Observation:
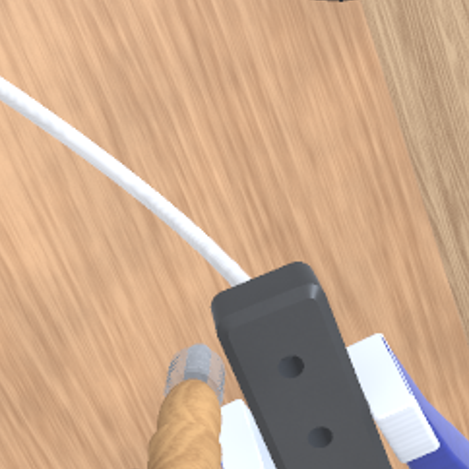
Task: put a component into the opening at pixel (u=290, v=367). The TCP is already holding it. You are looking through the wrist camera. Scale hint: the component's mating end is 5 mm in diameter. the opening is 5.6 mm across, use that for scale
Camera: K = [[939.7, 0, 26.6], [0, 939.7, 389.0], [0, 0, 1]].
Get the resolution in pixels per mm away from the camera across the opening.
4.0
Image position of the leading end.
[199, 353]
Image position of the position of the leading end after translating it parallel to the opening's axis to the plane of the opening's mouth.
[199, 351]
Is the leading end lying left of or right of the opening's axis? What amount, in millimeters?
18.0 mm left
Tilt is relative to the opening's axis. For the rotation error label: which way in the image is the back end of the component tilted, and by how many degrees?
Left, 8°
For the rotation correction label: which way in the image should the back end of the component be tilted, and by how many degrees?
Right, 8°
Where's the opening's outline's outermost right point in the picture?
[303, 363]
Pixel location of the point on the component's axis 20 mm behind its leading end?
[193, 396]
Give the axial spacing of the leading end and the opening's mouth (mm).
0.8
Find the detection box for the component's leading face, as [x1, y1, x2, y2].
[187, 343, 211, 363]
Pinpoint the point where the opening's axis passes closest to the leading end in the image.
[291, 368]
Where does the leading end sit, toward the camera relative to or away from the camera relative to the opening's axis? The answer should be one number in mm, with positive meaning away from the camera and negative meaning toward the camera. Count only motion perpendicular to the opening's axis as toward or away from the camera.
-9.6
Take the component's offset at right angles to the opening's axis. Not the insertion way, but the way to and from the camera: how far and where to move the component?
9.6 mm farther from the camera
